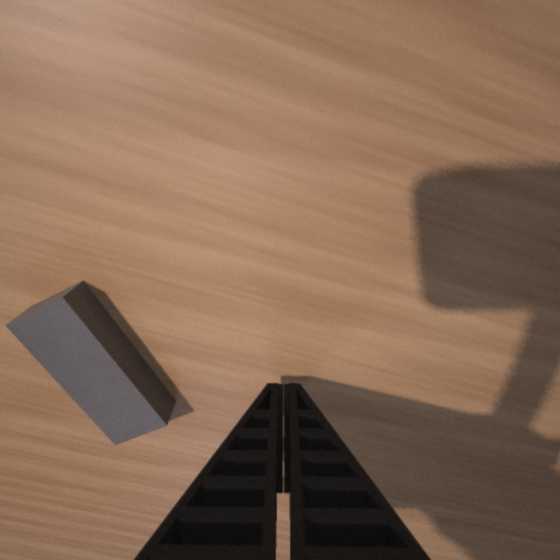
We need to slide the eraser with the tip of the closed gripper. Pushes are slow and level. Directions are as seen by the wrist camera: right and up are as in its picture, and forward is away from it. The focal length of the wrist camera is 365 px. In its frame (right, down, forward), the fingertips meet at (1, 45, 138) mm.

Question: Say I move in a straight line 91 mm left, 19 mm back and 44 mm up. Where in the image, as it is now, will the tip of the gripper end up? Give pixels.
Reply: (4, 283)

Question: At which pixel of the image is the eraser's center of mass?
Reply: (100, 367)

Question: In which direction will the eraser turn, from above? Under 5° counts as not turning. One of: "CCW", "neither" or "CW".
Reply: CCW

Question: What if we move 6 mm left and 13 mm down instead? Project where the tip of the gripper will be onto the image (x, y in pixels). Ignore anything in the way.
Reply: (266, 433)
